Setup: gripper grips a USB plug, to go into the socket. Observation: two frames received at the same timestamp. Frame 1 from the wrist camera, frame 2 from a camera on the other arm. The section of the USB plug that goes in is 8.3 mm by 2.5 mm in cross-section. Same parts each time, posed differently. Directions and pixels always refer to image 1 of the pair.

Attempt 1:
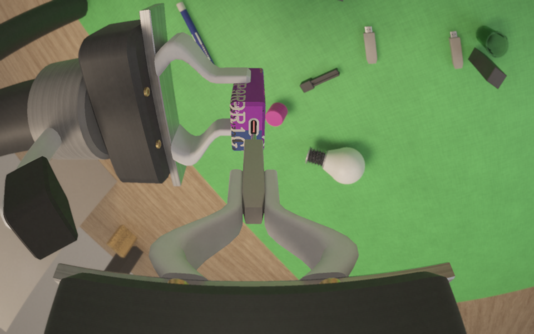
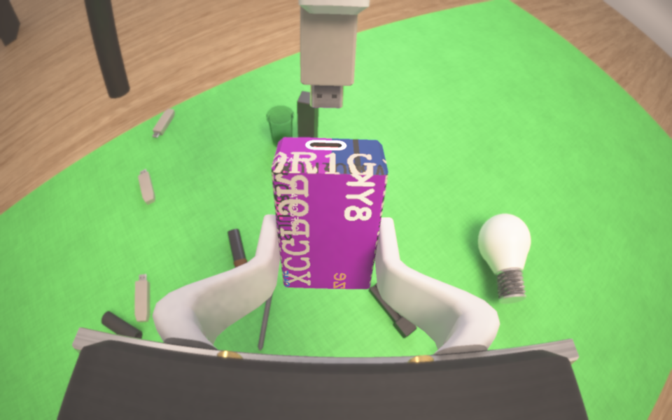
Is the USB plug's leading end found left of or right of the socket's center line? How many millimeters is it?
0.0 mm
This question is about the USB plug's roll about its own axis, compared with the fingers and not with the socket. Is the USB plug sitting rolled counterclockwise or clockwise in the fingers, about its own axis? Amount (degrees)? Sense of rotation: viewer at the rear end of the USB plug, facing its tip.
0 degrees
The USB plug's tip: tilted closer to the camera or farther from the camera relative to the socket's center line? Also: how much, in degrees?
0 degrees
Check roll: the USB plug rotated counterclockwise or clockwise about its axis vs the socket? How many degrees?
0 degrees
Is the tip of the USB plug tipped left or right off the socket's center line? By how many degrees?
0 degrees
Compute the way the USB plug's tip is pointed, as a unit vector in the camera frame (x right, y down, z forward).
[-0.03, -0.66, 0.75]

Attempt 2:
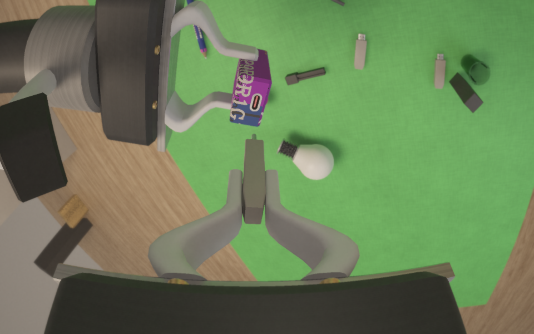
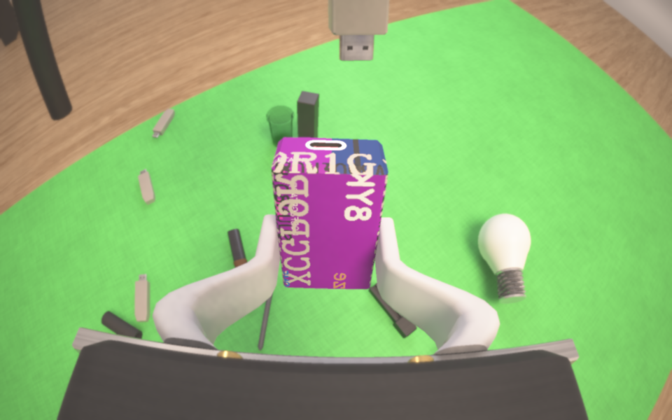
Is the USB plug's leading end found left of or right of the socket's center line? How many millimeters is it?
Left, 1.5 mm
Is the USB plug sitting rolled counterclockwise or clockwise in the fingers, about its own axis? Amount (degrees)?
Clockwise, 4 degrees
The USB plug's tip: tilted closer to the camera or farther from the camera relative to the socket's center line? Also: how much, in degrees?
Farther, 2 degrees
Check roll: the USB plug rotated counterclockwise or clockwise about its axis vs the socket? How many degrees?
Counterclockwise, 8 degrees
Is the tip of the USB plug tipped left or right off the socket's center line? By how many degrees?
Right, 1 degree
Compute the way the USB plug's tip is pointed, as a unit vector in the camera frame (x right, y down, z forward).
[-0.03, -0.66, 0.75]

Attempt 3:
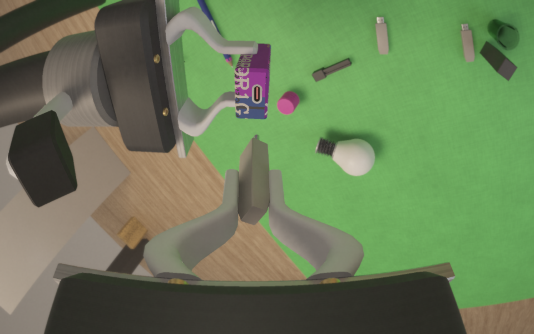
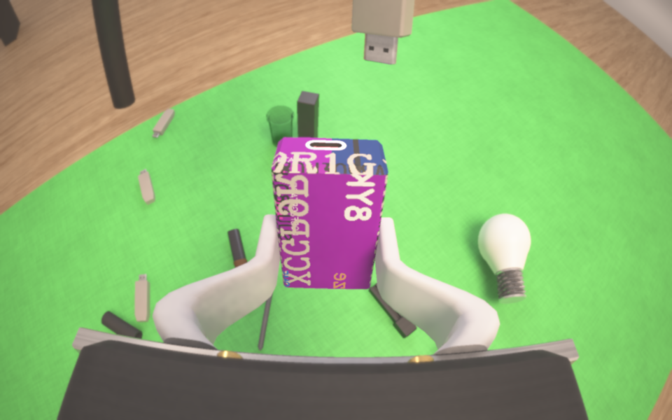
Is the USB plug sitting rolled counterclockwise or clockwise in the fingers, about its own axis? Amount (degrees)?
Clockwise, 28 degrees
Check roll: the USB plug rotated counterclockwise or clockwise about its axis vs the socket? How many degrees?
Clockwise, 28 degrees
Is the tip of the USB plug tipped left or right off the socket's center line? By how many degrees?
Left, 4 degrees
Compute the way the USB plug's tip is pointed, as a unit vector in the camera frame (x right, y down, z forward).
[-0.03, -0.66, 0.75]

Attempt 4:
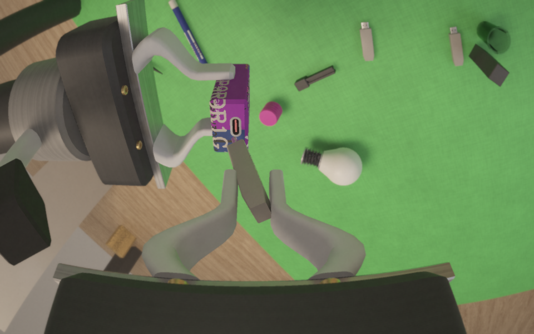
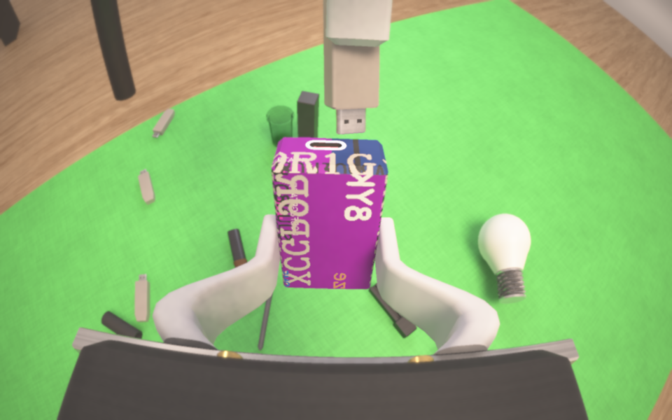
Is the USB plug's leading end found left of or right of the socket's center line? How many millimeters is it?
Right, 1.0 mm
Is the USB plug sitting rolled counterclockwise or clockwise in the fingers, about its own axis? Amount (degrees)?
Counterclockwise, 19 degrees
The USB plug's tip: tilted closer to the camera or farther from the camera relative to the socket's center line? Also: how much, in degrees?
Farther, 4 degrees
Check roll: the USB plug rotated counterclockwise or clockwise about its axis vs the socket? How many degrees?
Counterclockwise, 19 degrees
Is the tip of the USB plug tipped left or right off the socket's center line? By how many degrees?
Left, 14 degrees
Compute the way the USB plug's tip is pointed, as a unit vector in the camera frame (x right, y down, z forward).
[-0.28, -0.61, 0.74]

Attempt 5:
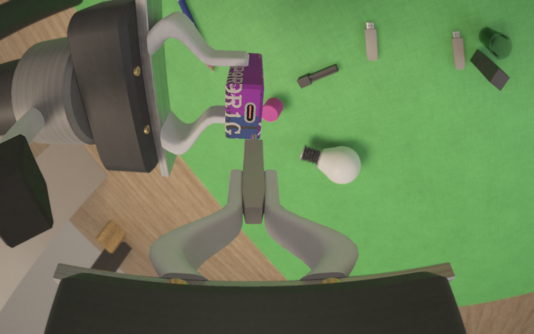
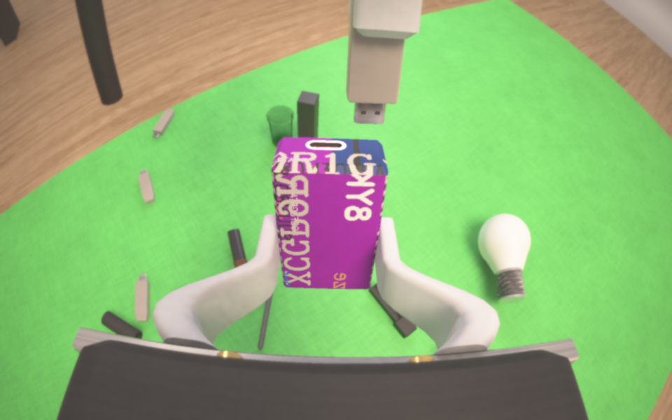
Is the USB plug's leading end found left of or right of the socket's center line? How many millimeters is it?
Right, 1.8 mm
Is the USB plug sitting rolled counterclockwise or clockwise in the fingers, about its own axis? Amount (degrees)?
0 degrees
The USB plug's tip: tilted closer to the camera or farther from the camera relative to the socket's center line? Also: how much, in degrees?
0 degrees
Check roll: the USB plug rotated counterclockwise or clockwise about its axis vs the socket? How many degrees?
Counterclockwise, 3 degrees
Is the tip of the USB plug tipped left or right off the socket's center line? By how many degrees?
0 degrees
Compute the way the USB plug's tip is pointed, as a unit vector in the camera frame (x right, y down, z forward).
[-0.03, -0.66, 0.75]
